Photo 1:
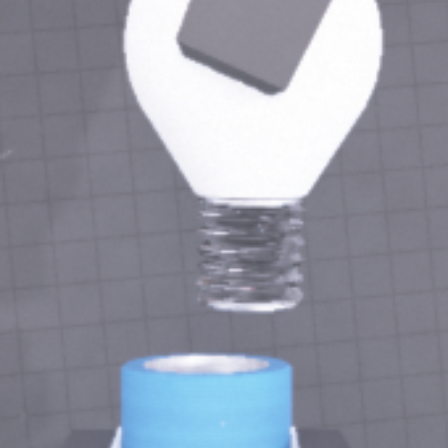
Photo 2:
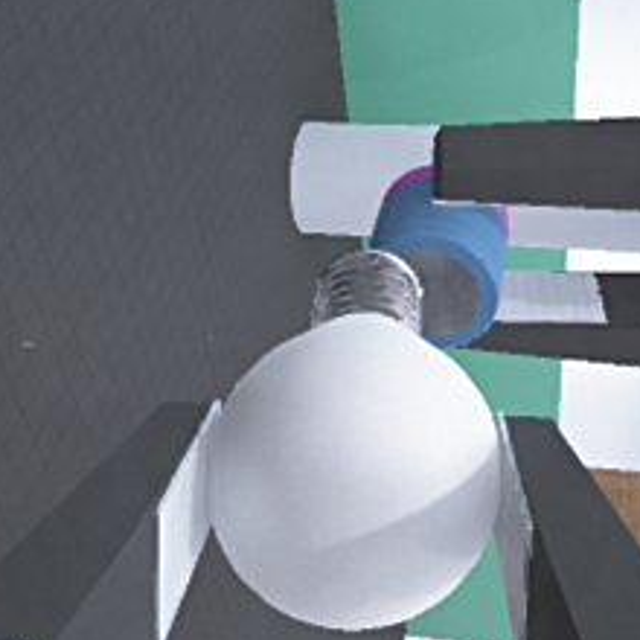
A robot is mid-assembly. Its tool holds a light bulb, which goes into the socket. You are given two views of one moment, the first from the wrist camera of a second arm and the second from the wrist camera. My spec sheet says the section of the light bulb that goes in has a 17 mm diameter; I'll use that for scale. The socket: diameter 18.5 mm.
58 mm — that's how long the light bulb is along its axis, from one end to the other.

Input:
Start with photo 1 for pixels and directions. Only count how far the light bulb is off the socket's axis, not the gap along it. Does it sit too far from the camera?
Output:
Yes.

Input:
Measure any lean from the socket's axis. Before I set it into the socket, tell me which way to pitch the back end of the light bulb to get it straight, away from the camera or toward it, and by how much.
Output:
Away from the camera by 8°

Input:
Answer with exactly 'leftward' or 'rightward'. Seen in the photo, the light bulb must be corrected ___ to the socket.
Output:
leftward

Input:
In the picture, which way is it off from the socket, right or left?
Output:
right

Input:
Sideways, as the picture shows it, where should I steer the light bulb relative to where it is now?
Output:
Further left
